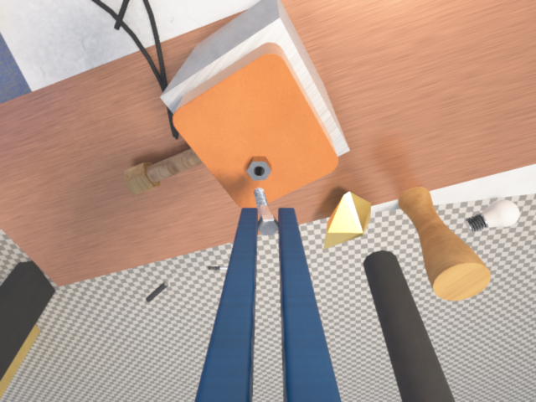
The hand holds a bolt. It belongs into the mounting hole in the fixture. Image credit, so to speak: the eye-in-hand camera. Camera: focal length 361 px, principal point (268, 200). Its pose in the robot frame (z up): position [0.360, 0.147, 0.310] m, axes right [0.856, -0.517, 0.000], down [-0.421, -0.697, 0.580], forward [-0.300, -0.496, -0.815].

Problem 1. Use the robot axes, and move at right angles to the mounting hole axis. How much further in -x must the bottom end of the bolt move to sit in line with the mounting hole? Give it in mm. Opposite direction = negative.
0.2
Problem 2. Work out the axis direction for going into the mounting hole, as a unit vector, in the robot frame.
[0.00, 0.00, -1.00]
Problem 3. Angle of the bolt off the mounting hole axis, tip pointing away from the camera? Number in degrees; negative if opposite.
5
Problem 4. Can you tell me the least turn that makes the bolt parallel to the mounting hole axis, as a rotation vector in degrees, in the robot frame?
[-1, -10, 0]
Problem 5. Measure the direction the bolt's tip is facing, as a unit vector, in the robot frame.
[-0.17, 0.01, -0.99]
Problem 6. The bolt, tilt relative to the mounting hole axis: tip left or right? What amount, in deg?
Left, 9°
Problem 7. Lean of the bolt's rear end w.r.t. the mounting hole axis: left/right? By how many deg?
Right, 9°
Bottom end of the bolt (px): (258, 192)
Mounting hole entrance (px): (259, 171)
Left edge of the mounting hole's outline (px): (253, 170)
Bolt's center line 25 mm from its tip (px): (266, 221)
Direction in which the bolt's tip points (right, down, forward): [-0.15, -0.51, 0.85]
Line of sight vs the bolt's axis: 30°
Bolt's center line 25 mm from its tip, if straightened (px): (257, 225)
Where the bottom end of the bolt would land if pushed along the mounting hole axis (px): (259, 171)
